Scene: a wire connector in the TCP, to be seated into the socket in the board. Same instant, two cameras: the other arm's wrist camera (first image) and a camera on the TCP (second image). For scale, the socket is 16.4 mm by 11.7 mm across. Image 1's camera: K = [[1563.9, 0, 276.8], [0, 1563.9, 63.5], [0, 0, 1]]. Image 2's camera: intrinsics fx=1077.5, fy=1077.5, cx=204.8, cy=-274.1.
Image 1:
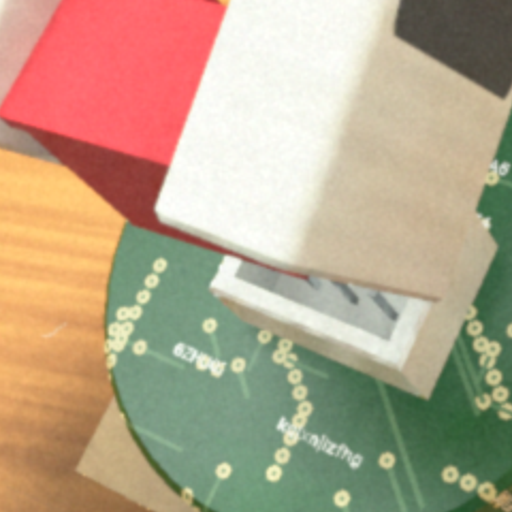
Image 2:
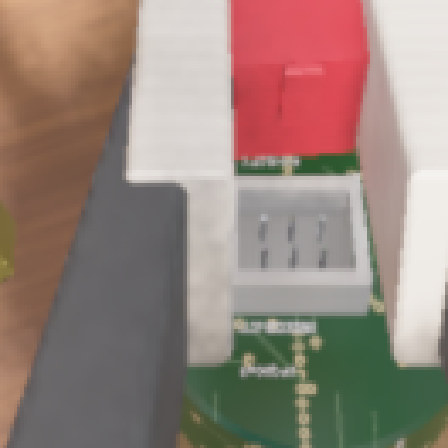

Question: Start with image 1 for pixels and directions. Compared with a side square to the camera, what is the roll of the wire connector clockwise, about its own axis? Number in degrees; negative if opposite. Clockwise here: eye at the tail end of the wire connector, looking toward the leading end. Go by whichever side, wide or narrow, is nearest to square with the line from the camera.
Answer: -27

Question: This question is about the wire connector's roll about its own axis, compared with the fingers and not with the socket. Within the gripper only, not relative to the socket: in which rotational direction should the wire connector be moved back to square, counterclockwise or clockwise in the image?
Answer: Clockwise

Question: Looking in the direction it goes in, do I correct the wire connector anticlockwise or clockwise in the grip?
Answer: clockwise

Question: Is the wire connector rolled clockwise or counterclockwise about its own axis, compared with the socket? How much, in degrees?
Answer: Counterclockwise, 4°

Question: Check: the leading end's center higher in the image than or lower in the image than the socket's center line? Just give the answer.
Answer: Lower

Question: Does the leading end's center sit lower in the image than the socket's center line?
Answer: Yes

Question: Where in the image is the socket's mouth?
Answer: x=337, y=249

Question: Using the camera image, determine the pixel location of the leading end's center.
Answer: x=247, y=189

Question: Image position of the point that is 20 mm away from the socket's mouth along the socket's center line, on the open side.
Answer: x=258, y=159

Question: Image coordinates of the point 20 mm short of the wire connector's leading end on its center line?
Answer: x=138, y=71

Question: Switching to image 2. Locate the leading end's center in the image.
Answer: x=287, y=117

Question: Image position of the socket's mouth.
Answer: x=294, y=227

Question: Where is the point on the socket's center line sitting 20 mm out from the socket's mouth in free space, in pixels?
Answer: x=302, y=151

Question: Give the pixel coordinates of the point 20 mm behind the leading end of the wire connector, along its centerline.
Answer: x=296, y=23

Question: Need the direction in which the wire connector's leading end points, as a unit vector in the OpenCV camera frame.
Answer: [0.00, 0.78, 0.62]

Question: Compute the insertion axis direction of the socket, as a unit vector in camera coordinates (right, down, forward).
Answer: [0.00, 0.78, 0.62]

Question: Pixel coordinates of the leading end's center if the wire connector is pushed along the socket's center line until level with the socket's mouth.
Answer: x=280, y=205

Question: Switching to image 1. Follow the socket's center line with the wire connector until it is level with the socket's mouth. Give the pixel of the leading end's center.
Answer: x=339, y=288
